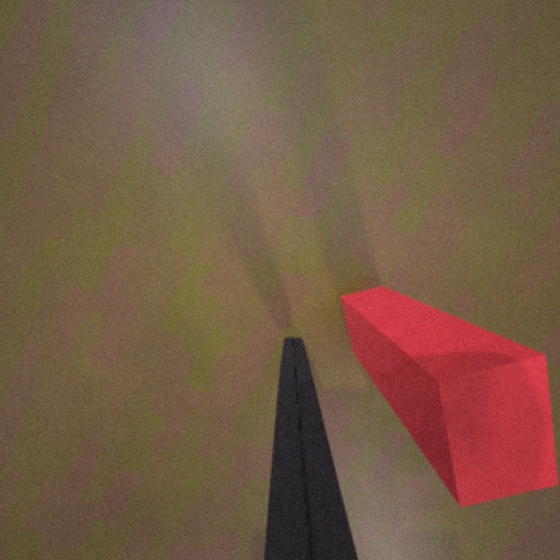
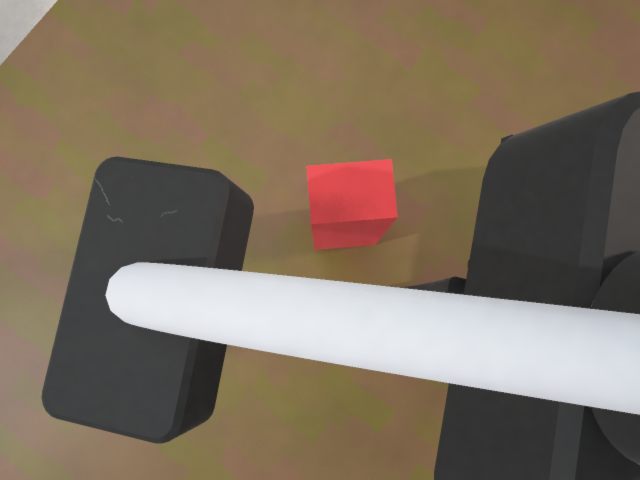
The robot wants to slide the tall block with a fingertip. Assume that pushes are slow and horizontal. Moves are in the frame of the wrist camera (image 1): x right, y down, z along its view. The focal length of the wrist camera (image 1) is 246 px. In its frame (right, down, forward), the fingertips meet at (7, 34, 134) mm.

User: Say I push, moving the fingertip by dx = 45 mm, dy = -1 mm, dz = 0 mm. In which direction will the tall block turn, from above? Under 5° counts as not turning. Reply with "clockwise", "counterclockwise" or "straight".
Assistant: counterclockwise

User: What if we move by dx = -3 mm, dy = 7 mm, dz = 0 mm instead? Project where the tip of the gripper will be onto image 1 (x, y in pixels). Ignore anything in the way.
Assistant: (288, 355)

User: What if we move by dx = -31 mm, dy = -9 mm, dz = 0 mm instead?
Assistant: (237, 325)

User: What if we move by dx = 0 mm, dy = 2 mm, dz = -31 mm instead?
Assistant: (296, 366)
